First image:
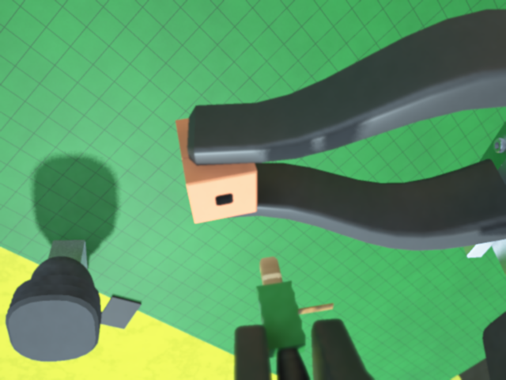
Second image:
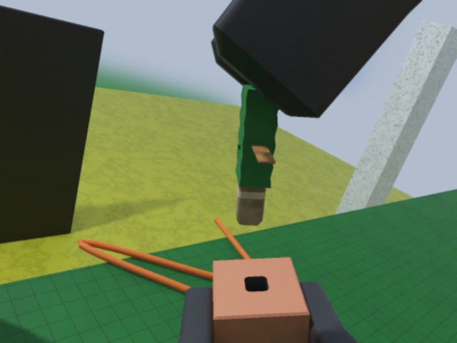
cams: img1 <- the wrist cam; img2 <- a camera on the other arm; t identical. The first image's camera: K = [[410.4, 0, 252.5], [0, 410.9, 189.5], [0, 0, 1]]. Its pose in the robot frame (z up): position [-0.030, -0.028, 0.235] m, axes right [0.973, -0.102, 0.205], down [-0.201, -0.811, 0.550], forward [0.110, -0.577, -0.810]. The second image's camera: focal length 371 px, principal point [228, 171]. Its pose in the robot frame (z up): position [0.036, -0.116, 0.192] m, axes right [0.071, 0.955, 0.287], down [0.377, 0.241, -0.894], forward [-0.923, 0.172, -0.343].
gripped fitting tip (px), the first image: [268, 261]
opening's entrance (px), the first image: [224, 199]
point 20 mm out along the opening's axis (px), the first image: [239, 266]
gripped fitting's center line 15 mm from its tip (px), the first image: [280, 318]
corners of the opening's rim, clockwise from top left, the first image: [214, 195], [232, 192], [233, 203], [216, 206]
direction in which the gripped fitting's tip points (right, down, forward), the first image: [-0.16, -0.73, 0.67]
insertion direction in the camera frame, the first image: [-0.23, -0.78, 0.59]
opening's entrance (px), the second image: [256, 283]
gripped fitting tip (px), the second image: [248, 220]
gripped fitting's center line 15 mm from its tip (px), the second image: [256, 134]
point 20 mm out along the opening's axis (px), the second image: [256, 196]
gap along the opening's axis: 19.1 mm
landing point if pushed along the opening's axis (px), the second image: [248, 309]
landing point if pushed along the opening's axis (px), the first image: [250, 199]
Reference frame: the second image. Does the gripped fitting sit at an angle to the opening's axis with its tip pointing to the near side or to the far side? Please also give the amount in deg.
4.6 degrees to the near side
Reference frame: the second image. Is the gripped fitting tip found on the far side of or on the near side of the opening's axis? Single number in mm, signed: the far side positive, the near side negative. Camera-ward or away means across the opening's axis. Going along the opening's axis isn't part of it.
-7.3
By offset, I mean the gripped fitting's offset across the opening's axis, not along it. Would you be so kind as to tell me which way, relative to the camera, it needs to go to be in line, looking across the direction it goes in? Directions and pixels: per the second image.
Away from the camera
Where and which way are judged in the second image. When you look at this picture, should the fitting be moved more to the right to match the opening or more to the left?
right
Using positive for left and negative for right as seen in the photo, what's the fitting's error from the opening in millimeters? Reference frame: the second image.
+1.5 mm
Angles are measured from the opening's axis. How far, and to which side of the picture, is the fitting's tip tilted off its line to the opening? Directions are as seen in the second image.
5.0° to the left
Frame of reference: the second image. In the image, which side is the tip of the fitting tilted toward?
Left
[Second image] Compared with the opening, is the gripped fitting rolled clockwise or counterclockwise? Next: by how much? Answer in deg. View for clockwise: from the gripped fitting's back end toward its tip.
0.3 degrees counterclockwise
